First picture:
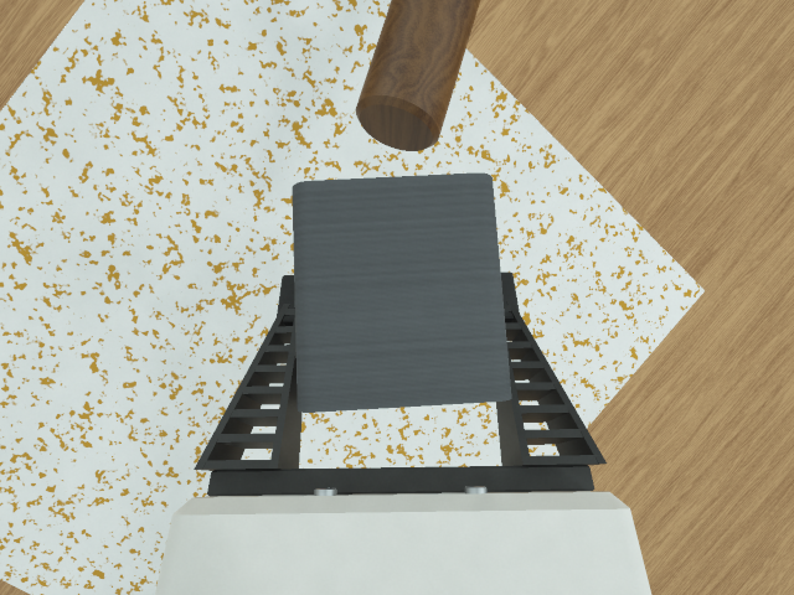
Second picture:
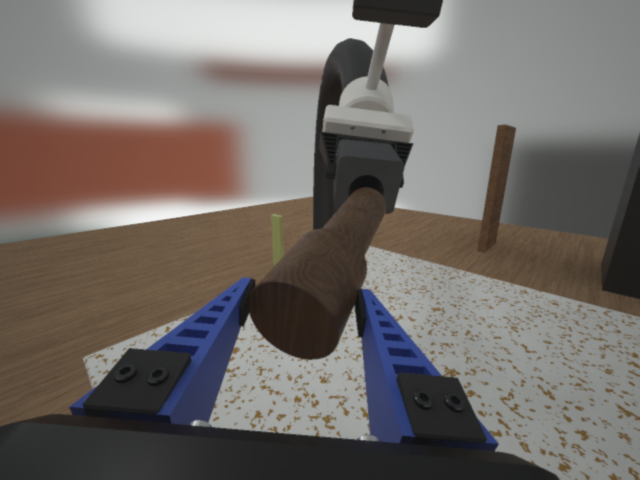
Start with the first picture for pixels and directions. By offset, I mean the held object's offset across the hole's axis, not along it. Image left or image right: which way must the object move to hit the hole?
Image left
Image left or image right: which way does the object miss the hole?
Image right
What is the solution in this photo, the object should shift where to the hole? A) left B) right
A
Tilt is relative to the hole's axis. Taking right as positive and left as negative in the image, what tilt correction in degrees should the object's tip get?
20°
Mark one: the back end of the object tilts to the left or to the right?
right
